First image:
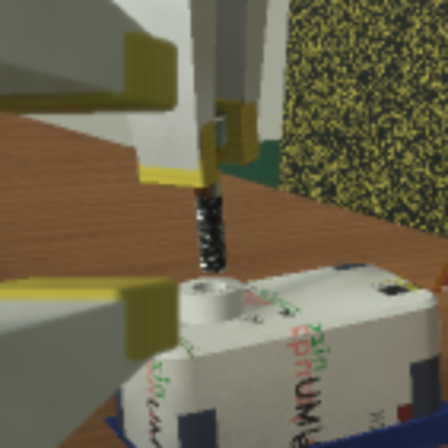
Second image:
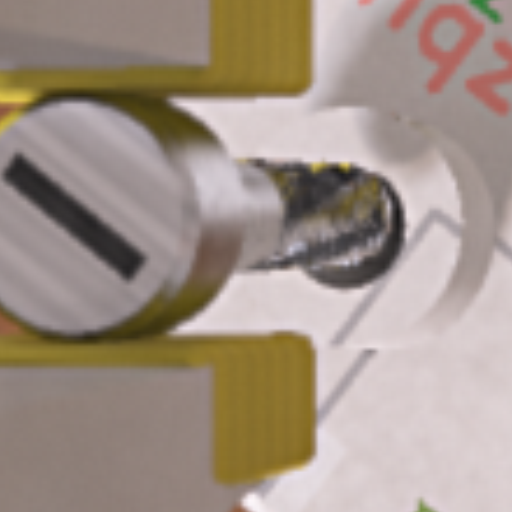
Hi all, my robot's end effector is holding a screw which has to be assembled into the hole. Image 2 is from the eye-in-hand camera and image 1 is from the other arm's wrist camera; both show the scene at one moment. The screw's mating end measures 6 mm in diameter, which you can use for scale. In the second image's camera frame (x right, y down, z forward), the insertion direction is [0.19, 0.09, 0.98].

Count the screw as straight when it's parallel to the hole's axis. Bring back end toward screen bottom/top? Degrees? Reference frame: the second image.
Toward screen top, 4.0°
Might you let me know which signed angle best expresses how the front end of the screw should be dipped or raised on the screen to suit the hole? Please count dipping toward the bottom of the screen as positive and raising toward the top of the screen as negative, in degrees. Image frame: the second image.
+4.0°
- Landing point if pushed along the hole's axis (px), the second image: [368, 219]
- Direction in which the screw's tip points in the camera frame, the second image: [0.17, 0.02, 0.99]
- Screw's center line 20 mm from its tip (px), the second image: [207, 215]
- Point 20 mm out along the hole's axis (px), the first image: [203, 197]
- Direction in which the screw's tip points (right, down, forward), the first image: [0.03, 0.96, 0.28]
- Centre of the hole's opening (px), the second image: [346, 227]
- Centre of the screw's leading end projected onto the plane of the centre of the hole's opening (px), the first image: [215, 286]
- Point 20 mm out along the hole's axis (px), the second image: [206, 201]
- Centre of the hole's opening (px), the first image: [209, 286]
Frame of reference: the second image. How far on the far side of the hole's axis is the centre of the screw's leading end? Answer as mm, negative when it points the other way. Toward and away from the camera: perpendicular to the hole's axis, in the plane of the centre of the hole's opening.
-1.2
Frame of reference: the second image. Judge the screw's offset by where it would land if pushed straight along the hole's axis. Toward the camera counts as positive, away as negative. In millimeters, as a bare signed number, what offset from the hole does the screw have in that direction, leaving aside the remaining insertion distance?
1.2
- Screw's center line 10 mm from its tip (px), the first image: [211, 226]
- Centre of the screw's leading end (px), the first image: [214, 269]
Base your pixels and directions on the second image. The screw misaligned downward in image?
No
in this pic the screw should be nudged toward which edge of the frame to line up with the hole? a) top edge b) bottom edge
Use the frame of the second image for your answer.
b
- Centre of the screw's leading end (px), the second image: [344, 214]
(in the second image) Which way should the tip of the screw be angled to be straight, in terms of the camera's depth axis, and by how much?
Toward the camera, 2.0°
